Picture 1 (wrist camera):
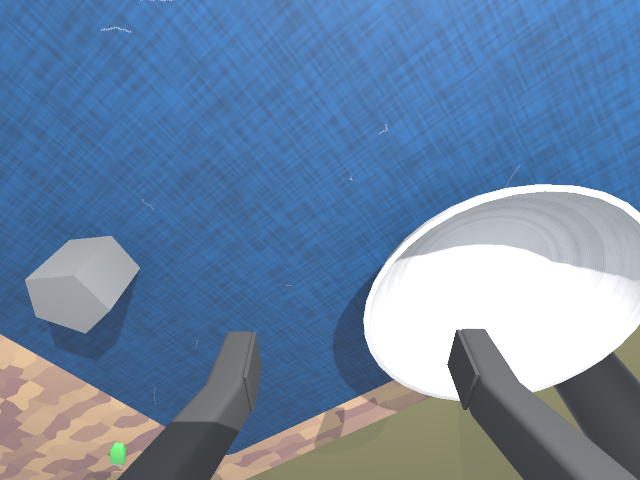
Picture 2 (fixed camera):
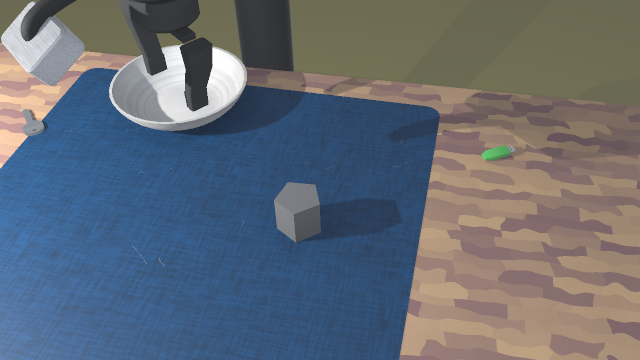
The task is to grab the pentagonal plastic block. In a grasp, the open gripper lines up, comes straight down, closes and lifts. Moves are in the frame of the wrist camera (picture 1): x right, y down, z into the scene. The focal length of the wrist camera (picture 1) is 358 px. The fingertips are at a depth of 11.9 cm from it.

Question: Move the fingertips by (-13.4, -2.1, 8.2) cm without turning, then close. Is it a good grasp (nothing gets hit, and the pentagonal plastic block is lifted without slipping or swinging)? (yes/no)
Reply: yes

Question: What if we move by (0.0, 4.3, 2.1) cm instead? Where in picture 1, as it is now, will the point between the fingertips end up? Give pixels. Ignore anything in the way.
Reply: (349, 443)

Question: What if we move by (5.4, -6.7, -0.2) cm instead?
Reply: (520, 145)
